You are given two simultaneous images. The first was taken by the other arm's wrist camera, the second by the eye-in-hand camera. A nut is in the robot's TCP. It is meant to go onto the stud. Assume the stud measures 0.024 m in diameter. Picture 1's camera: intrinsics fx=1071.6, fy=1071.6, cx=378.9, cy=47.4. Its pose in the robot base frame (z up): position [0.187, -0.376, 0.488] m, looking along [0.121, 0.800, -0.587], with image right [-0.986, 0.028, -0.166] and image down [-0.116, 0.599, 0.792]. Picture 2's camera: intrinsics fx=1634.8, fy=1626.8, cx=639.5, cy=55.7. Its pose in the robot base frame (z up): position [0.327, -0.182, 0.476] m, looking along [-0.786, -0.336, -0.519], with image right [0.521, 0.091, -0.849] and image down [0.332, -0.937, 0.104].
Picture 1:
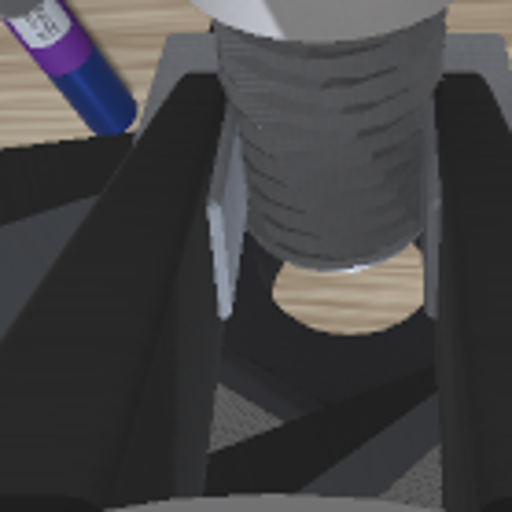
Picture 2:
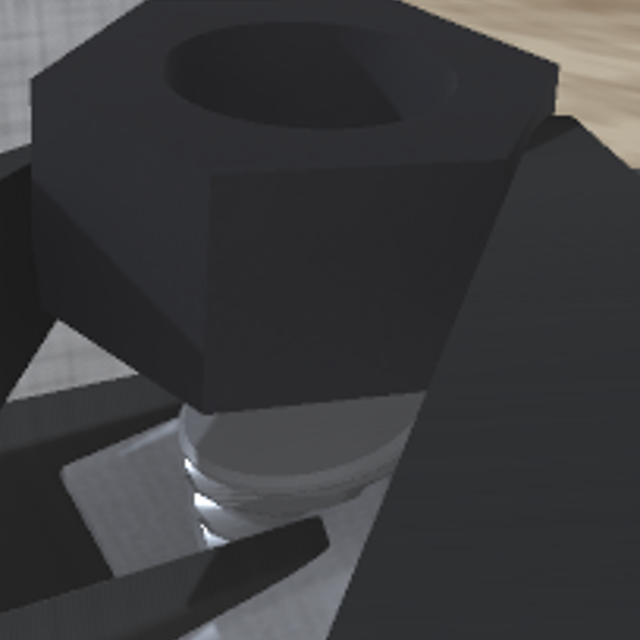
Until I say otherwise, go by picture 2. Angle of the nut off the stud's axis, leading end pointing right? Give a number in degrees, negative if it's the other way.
-11
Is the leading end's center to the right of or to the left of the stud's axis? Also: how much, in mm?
1.0 mm right
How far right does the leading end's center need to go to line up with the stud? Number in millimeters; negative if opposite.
-1.0
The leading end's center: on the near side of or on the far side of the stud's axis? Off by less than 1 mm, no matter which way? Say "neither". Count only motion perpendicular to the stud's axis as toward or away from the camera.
Far side
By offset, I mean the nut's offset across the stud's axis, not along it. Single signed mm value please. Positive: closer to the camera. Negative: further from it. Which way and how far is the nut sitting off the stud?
-1.6
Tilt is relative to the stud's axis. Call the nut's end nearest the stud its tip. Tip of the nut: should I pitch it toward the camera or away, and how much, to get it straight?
Away, 2°
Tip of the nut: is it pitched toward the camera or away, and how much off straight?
Toward, 2°
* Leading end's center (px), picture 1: (351, 241)
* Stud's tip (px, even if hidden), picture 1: (337, 194)
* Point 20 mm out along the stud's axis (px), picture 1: (341, 289)
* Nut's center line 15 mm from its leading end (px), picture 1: (355, 288)
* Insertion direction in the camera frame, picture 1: [0.00, -0.72, -0.69]
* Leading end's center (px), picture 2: (299, 284)
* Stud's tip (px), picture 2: (307, 398)
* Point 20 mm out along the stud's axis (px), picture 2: (275, 206)
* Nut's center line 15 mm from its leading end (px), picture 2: (308, 129)
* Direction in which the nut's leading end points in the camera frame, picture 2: [-0.12, 0.93, 0.34]
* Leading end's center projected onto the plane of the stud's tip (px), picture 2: (316, 385)
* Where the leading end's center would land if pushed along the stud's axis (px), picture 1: (350, 187)
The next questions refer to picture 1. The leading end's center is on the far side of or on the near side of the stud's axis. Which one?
Far side
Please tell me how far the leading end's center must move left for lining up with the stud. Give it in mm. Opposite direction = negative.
+1.5
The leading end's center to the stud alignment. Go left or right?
Left
